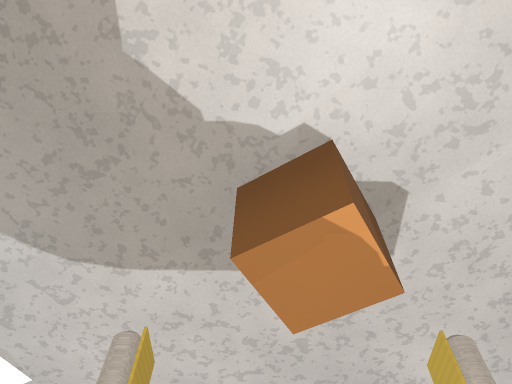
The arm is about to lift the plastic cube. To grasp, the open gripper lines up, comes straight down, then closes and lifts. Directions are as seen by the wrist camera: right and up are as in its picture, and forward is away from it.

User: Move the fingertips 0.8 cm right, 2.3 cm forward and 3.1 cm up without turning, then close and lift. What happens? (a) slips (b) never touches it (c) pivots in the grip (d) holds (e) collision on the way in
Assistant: d
